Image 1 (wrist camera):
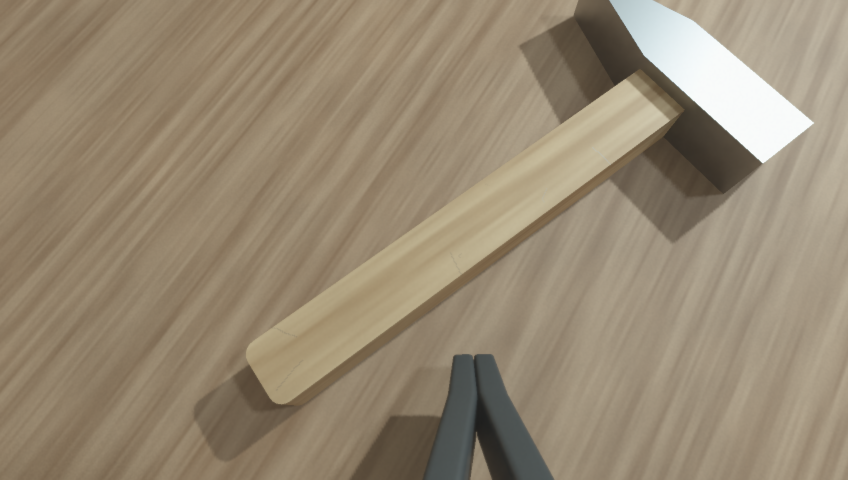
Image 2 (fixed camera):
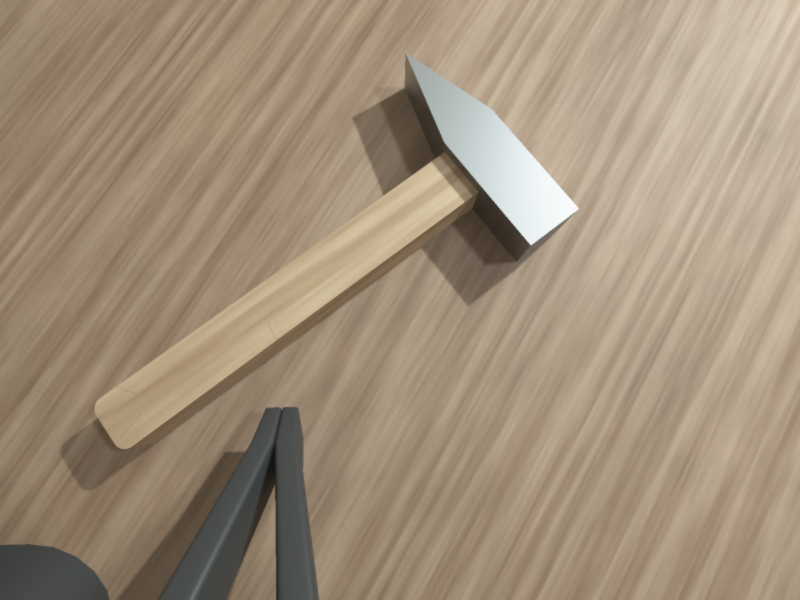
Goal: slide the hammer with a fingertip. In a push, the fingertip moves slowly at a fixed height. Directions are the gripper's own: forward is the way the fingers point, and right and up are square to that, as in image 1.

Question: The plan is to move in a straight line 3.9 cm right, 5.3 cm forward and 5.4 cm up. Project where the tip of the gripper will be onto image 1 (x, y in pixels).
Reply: (577, 148)

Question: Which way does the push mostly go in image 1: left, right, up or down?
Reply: up

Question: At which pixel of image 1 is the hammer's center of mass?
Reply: (664, 101)

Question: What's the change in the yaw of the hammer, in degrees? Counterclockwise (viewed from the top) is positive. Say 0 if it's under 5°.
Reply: -21

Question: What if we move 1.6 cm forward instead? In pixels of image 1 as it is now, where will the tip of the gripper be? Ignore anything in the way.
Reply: (469, 345)

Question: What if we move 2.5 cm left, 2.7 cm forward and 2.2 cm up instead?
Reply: (390, 272)
